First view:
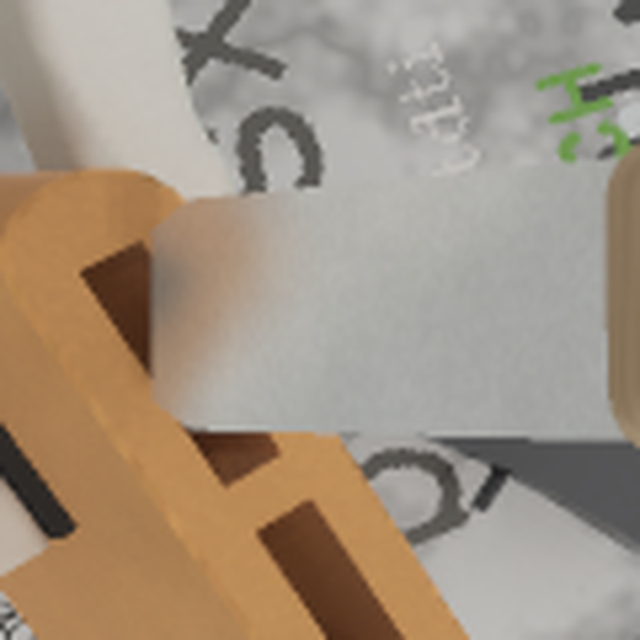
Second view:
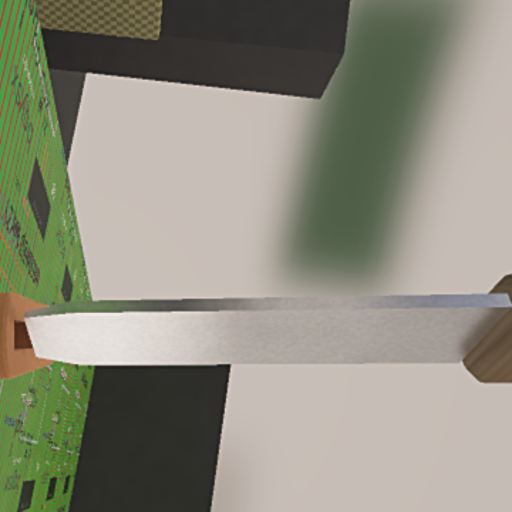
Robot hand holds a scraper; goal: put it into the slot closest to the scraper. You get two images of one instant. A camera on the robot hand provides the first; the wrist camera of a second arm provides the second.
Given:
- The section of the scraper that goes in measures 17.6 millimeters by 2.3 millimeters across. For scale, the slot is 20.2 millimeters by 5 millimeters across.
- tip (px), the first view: (160, 316)
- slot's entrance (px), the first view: (183, 366)
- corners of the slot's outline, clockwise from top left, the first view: (77, 272), (141, 240), (282, 454), (224, 488)
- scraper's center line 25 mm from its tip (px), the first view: (314, 310)
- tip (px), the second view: (30, 335)
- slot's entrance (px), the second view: (25, 335)
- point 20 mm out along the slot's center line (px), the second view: (137, 335)
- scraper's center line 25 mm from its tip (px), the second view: (179, 334)
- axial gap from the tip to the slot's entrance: 2 mm
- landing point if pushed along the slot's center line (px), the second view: (20, 335)
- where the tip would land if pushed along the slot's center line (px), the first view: (149, 316)
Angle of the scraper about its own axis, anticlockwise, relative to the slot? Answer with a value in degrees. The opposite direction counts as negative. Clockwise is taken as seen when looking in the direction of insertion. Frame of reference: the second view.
-30
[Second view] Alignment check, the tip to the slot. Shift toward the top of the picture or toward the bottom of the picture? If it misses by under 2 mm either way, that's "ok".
ok
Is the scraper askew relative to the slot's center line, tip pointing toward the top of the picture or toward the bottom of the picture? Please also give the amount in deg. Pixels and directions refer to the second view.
1° down
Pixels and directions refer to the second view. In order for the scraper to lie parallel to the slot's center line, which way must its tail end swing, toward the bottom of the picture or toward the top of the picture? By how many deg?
1° down
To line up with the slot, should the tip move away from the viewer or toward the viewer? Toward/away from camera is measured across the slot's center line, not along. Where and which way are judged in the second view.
away
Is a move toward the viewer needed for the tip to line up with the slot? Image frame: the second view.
no
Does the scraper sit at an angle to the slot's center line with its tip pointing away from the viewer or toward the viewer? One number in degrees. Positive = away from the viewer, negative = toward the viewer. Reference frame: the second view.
+1
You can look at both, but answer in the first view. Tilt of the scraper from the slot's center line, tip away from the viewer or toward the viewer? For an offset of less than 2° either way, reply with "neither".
neither
